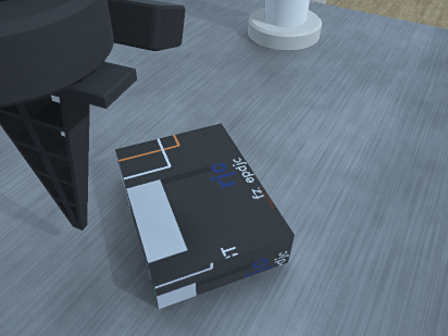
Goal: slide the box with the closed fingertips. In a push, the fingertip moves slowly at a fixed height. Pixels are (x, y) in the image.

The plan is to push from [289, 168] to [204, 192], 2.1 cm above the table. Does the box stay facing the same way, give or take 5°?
Yes.
